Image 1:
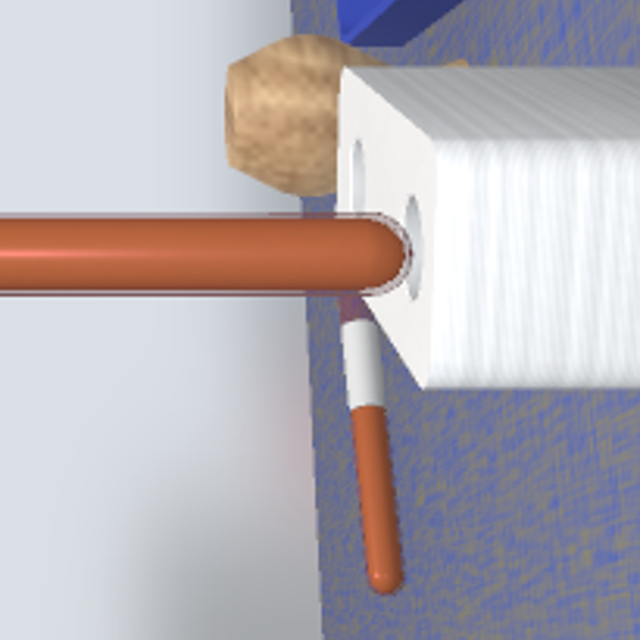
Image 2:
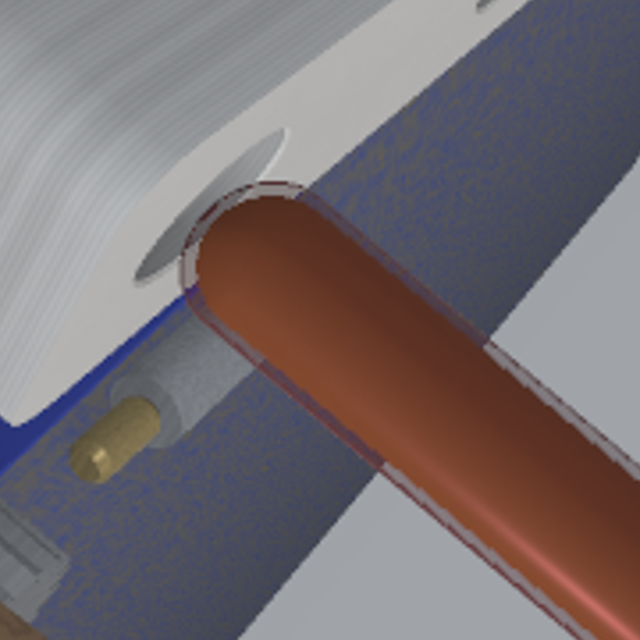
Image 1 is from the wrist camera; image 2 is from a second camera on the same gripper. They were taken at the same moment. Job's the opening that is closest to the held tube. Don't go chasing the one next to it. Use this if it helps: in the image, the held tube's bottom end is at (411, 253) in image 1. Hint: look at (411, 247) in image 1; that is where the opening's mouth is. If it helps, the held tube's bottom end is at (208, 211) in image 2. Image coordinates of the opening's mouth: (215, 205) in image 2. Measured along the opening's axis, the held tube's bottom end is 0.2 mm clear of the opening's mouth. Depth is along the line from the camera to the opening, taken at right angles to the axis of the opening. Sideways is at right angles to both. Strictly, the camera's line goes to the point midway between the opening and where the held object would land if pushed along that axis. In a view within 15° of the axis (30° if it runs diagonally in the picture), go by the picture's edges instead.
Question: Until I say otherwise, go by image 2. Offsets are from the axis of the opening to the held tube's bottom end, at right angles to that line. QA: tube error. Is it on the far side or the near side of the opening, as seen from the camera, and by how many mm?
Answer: Near side, 0.9 mm
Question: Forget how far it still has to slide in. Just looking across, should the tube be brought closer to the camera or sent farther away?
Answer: farther away
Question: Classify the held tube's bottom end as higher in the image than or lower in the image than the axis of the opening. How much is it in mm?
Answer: 0.5 mm lower
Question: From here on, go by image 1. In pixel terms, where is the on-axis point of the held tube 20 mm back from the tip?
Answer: (224, 253)
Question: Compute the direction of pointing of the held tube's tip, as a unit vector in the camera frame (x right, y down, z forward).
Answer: [1.00, 0.00, 0.00]
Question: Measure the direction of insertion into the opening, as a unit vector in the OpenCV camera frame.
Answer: [1.00, 0.00, 0.00]
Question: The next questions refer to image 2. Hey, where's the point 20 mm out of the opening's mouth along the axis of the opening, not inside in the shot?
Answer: (455, 407)
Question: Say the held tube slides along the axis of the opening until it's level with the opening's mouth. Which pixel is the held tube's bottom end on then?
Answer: (206, 210)
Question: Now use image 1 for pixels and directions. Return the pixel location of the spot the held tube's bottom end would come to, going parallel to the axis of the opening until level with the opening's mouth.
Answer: (412, 253)
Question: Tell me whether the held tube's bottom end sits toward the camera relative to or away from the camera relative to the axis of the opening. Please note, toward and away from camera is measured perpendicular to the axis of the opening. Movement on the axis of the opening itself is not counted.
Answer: toward
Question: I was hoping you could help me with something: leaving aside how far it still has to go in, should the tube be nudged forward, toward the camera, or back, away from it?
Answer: back
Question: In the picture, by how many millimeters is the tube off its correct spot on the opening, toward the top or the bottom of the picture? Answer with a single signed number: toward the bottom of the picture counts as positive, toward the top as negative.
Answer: +0.7 mm
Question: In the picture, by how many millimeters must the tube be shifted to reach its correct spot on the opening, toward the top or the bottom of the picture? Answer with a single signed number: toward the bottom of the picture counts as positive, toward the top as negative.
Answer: -0.7 mm
